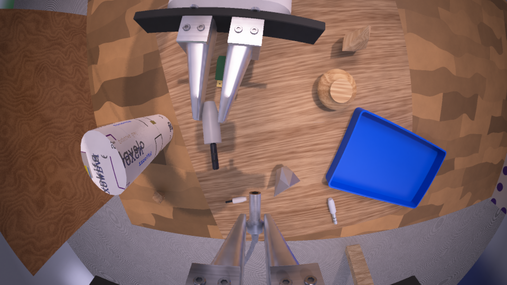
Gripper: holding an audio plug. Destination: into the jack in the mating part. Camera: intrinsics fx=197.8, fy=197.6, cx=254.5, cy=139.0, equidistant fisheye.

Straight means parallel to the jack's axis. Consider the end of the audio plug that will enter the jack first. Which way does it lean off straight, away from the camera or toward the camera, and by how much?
Toward the camera, 7°
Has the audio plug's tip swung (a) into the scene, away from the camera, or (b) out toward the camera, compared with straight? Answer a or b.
b
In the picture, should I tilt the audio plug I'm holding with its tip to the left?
Yes
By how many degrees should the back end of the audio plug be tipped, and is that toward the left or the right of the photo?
6°, toward the right.
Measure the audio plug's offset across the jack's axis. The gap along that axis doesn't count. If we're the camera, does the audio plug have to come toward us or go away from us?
toward us
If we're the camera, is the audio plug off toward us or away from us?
away from us
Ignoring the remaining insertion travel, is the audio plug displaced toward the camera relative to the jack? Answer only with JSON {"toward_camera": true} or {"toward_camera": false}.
{"toward_camera": false}
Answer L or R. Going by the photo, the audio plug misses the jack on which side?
L
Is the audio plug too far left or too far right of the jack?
left
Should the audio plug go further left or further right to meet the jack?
right
